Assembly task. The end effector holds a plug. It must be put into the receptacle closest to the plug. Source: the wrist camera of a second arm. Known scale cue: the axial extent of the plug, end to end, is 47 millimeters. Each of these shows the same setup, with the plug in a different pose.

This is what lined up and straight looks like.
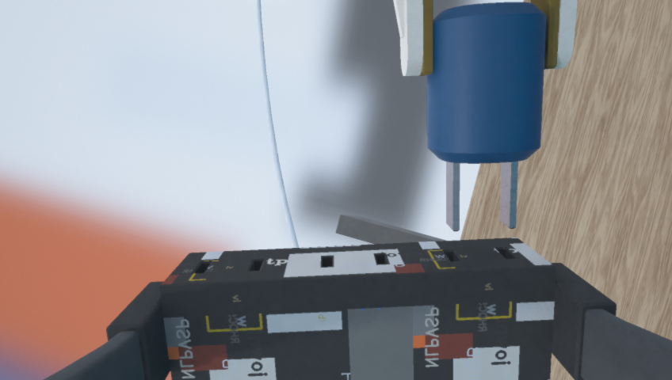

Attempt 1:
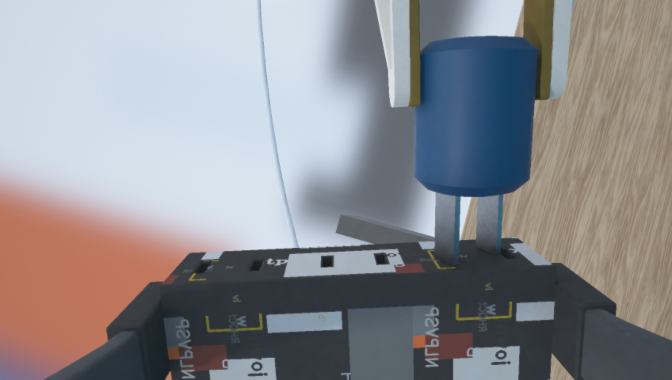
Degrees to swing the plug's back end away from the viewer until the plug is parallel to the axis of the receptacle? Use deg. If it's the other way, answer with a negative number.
-0.4
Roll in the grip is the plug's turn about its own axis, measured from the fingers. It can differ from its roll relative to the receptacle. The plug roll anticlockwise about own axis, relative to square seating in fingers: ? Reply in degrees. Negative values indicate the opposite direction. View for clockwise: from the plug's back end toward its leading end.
+27.5
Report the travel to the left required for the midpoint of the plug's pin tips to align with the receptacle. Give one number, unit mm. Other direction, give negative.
-3
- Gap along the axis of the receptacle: 0 mm

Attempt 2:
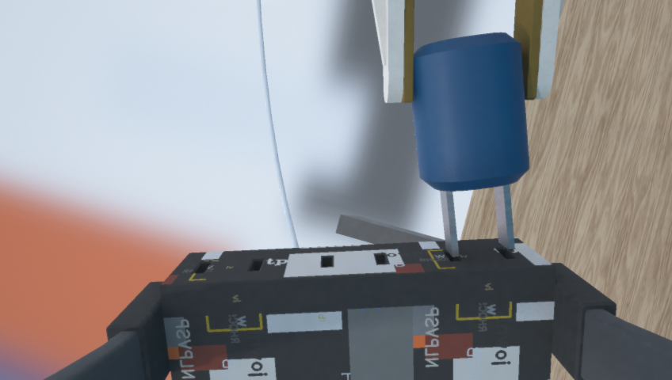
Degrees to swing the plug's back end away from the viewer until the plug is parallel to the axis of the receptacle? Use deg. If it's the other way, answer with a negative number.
-1.1
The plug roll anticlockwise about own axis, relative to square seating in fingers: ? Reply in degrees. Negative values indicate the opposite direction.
-0.2
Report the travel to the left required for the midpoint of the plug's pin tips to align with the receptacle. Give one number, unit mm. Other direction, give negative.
0
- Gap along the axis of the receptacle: 1 mm

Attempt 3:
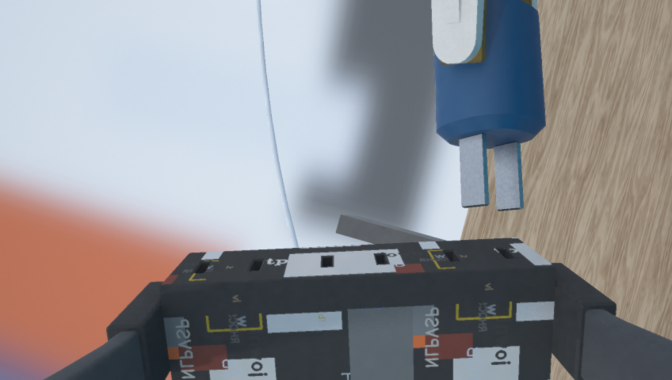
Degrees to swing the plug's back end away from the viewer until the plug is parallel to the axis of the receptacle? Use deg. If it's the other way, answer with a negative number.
-19.6
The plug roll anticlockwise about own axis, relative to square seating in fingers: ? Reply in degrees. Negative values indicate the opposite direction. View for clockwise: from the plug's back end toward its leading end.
-13.0
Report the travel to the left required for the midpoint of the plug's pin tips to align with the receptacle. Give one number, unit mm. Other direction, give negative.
+3
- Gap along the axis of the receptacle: 11 mm

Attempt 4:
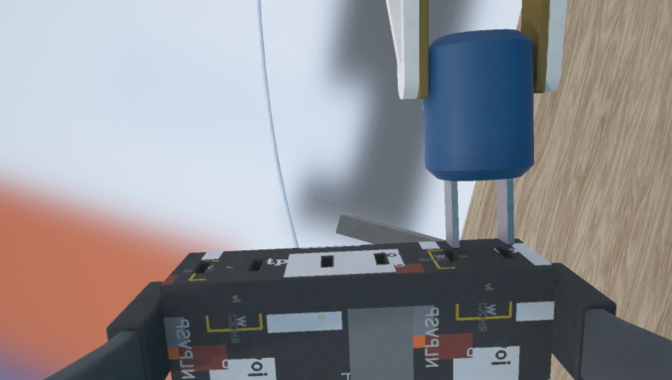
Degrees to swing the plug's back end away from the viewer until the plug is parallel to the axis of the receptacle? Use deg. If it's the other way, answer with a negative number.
-4.4
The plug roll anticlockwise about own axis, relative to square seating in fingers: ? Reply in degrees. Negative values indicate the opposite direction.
0.0
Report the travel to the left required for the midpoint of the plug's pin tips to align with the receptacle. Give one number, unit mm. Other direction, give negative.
0
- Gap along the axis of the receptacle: 2 mm

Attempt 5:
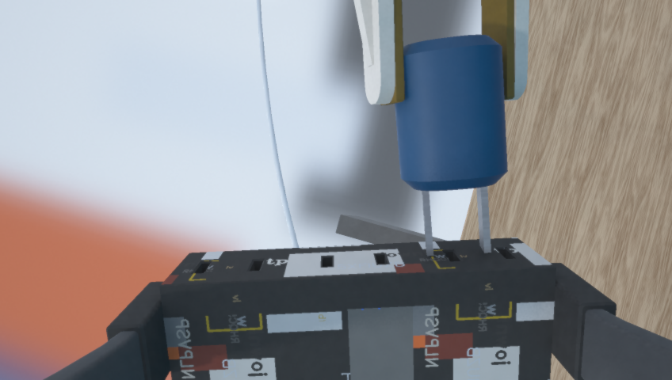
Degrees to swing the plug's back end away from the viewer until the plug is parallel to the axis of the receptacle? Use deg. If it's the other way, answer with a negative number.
-2.4
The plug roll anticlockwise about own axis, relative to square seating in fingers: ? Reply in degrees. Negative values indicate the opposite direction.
-24.2
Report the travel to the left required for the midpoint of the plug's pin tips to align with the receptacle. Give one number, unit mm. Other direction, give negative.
-5
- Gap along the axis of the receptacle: 1 mm

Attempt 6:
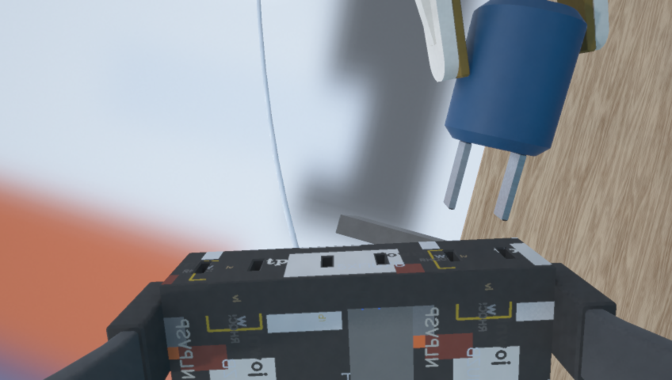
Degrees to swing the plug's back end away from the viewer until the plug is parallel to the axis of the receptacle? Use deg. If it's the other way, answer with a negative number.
-4.8
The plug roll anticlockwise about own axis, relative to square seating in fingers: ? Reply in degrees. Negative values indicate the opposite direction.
-9.6
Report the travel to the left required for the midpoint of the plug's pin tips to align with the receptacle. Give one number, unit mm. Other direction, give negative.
-1
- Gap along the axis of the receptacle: 9 mm
